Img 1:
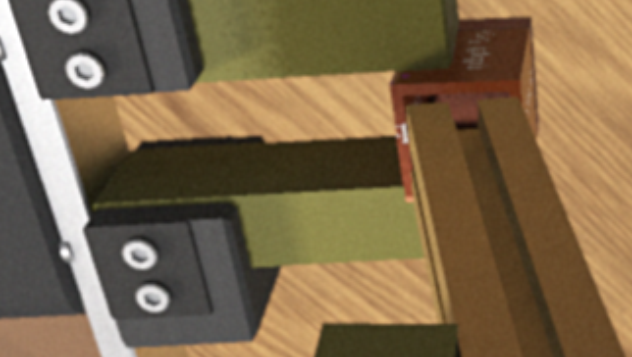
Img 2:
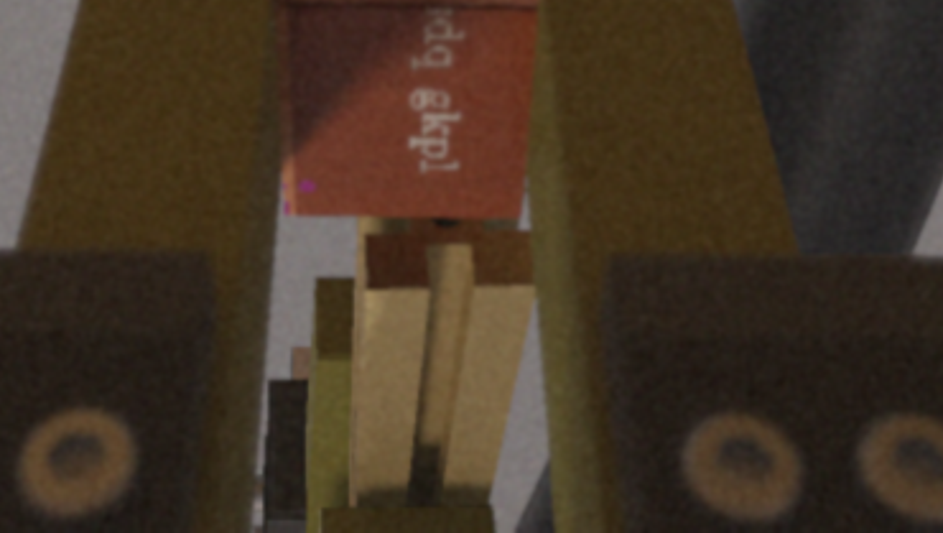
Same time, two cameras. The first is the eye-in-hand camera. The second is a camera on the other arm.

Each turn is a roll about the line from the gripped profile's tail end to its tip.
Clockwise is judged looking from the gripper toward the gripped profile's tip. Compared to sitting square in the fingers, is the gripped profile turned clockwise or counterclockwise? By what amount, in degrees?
counterclockwise, 0.3°
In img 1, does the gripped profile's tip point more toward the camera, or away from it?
away
